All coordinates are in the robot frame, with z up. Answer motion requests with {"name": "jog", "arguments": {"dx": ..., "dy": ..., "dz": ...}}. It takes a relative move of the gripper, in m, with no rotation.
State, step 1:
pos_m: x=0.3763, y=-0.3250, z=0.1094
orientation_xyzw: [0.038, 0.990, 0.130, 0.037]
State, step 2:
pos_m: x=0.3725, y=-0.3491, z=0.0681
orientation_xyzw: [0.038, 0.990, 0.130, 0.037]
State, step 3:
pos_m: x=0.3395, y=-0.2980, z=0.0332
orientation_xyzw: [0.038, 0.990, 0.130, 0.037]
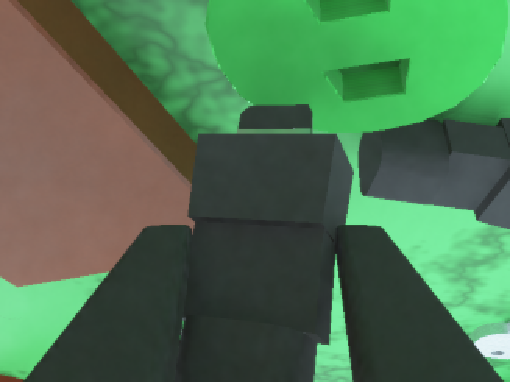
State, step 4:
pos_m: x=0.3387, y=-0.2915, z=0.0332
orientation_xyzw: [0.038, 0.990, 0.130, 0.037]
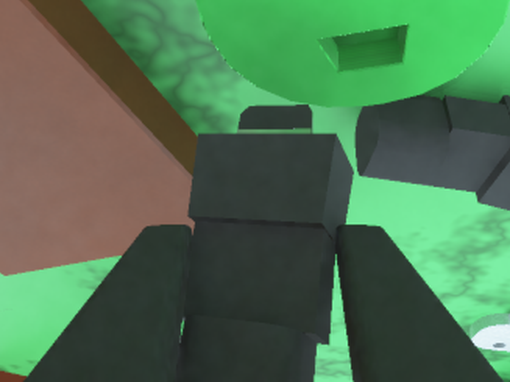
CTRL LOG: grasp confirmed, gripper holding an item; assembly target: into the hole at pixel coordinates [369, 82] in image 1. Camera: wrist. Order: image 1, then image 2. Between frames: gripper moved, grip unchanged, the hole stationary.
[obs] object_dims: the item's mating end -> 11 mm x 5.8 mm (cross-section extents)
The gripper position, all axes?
x=0.3387, y=-0.2915, z=0.0332

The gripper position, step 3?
x=0.3395, y=-0.2980, z=0.0332

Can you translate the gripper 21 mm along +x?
{"name": "jog", "arguments": {"dx": 0.0210, "dy": 0.0000, "dz": 0.0000}}
